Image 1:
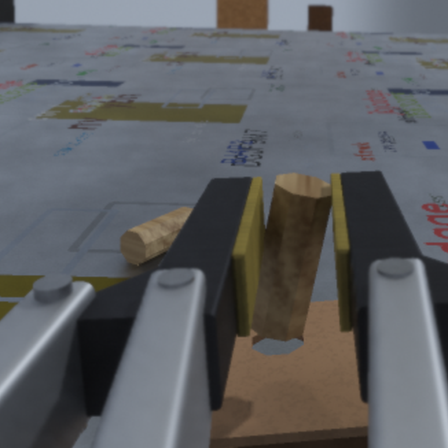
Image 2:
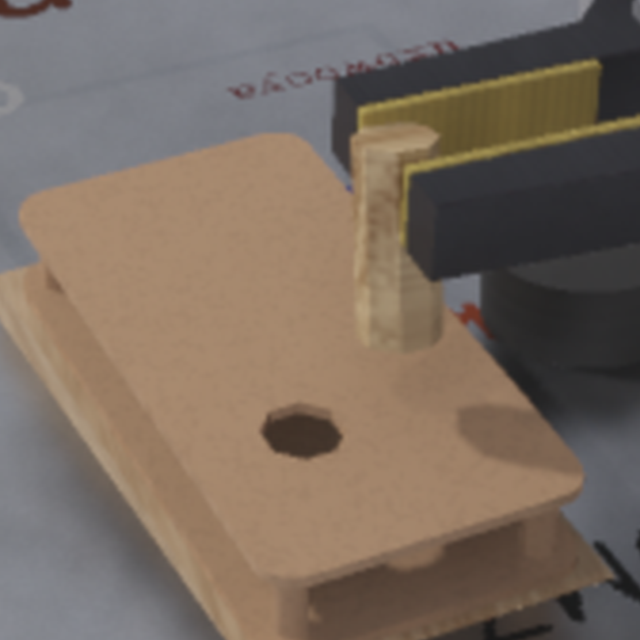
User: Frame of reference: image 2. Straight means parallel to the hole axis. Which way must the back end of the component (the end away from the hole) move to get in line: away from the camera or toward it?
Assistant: Toward it
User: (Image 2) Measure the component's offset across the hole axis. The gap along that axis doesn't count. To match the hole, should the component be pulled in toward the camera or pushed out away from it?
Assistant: Pulled in
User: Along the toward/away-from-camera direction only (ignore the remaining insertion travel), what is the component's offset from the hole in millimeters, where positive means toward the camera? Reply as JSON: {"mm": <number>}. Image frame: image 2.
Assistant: {"mm": -7.1}
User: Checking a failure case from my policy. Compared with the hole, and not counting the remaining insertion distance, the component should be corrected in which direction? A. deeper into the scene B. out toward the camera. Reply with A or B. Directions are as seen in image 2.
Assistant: B
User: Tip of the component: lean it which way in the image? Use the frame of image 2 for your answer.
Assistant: Left
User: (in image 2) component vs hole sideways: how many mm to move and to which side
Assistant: 13.0 mm, left
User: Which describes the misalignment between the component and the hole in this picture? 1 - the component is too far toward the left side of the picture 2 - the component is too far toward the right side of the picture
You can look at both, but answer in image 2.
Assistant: 2
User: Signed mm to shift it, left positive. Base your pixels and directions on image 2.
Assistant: 13.0 mm
